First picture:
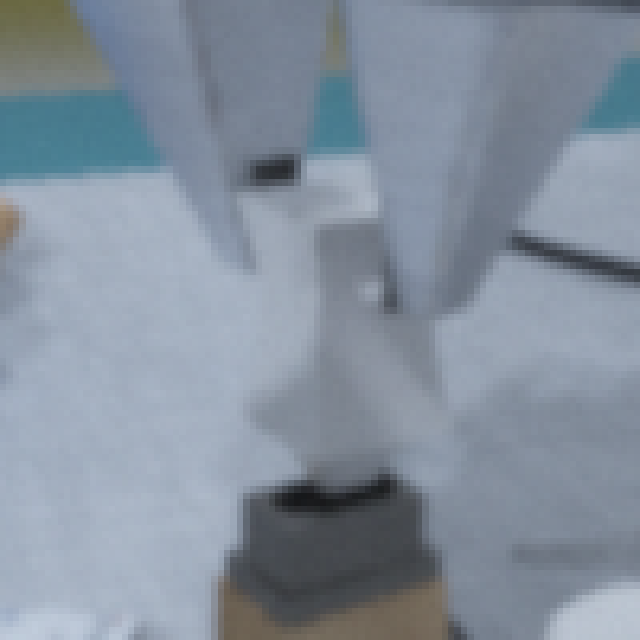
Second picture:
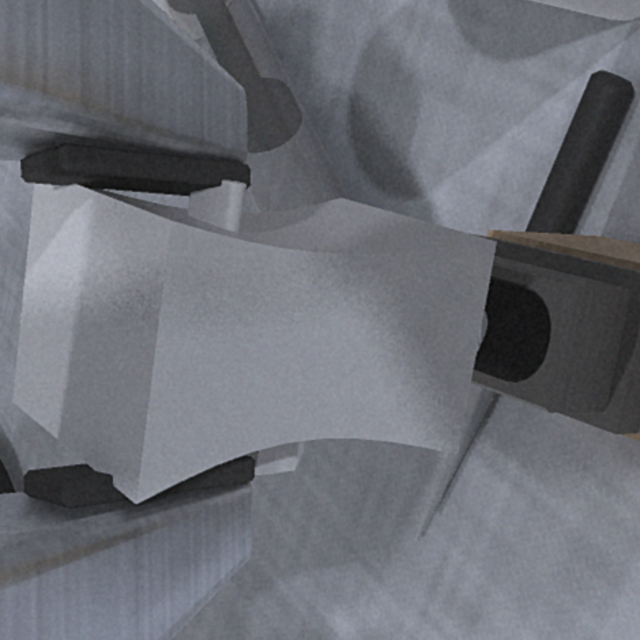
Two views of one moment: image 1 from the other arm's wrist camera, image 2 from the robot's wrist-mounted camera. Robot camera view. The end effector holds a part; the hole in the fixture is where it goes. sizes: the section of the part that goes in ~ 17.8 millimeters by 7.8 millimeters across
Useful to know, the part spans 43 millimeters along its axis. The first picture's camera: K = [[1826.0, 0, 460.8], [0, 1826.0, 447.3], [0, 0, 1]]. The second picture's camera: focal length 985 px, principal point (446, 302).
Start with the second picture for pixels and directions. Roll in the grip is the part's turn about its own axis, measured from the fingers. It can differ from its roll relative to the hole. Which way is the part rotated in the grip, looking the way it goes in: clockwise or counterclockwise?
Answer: clockwise
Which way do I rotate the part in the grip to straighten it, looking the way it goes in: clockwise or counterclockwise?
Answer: counterclockwise
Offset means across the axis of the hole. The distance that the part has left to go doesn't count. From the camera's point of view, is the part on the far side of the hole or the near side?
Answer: The far side
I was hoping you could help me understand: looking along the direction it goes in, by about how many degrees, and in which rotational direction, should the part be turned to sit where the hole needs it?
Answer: 2° counterclockwise
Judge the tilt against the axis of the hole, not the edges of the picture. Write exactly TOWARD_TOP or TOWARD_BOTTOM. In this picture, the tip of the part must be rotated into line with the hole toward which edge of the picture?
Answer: TOWARD_BOTTOM
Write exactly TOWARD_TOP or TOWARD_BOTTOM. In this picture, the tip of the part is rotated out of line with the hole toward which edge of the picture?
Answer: TOWARD_TOP
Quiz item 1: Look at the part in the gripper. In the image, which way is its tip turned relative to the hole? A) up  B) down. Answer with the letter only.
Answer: A
